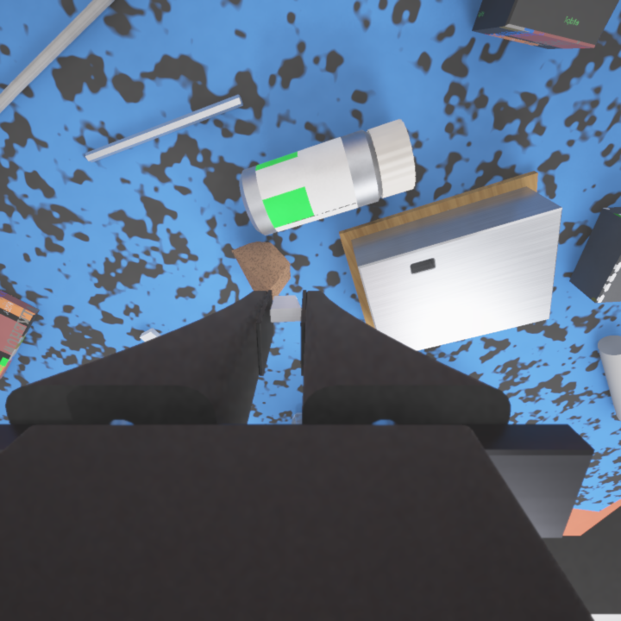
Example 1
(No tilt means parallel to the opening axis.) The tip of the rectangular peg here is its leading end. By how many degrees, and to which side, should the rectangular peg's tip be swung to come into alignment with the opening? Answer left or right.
11 degrees, right

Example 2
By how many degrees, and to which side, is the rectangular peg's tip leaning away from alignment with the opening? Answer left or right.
11 degrees, left

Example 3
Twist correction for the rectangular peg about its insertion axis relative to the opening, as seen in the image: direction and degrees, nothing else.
counterclockwise 18°

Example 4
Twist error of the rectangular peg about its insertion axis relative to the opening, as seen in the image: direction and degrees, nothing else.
clockwise 18°

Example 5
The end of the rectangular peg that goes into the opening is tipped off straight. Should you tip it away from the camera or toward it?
toward

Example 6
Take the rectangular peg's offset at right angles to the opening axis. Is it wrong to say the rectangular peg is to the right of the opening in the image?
Yes
